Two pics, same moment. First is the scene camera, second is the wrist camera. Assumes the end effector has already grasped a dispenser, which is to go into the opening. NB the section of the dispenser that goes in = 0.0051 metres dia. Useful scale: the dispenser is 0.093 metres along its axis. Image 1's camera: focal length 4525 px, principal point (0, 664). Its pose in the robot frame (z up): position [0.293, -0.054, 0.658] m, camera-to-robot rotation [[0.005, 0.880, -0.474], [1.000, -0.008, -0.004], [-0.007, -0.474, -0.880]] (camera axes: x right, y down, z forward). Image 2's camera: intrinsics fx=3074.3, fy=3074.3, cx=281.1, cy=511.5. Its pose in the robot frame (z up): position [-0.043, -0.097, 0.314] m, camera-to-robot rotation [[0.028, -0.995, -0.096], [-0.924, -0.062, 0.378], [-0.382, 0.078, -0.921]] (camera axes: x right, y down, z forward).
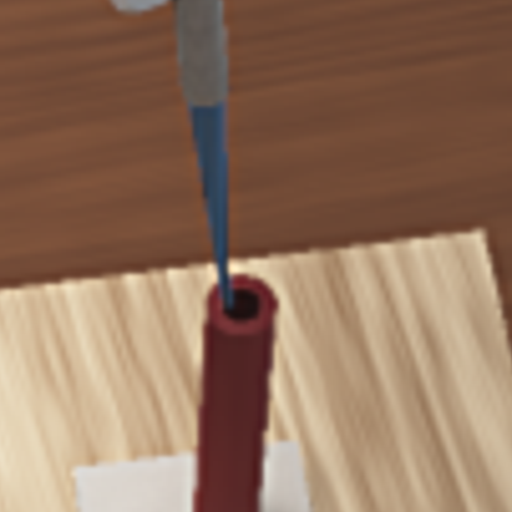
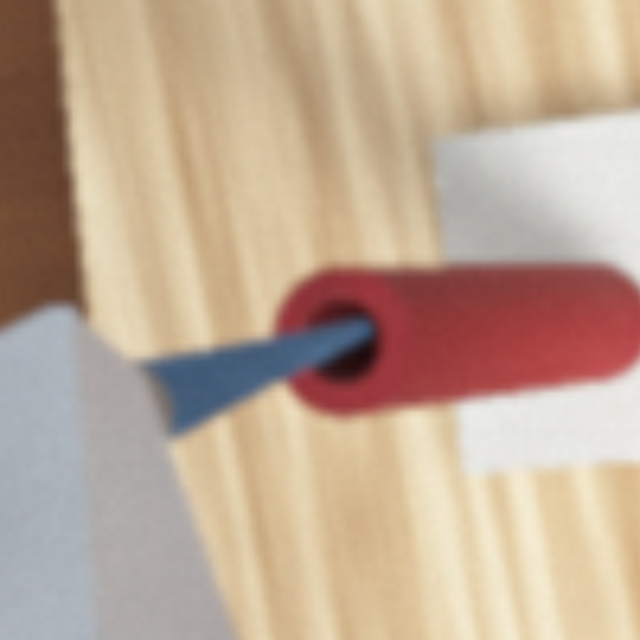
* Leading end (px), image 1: (226, 305)
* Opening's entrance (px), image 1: (241, 304)
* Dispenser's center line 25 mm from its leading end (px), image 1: (215, 194)
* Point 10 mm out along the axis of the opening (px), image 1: (244, 265)
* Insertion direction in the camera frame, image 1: [0.01, 0.47, 0.88]
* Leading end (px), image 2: (365, 327)
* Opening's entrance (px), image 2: (341, 341)
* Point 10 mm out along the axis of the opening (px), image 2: (284, 346)
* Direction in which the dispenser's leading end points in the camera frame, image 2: [0.30, -0.15, 0.94]
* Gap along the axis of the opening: 1.6 mm
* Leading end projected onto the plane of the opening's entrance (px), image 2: (373, 327)
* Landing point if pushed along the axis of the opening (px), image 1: (225, 311)
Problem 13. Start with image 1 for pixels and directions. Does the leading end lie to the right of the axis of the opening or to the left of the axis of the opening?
Left
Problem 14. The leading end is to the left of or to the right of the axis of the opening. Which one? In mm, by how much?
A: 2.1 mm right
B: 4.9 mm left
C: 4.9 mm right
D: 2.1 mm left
D
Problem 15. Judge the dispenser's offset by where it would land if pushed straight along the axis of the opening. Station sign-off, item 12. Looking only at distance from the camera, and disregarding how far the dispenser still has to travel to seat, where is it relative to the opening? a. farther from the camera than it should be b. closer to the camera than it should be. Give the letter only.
b
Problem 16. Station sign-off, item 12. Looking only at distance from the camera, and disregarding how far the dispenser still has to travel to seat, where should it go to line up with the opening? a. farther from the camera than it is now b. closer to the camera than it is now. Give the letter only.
a
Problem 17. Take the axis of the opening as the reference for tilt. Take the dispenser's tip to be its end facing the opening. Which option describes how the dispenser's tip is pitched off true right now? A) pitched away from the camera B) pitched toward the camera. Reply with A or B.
B
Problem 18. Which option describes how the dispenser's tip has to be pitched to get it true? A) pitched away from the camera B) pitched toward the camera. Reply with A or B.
A
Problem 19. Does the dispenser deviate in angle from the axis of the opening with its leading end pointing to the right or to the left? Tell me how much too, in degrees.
6° right
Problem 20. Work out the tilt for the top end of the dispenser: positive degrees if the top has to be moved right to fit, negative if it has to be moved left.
+6°
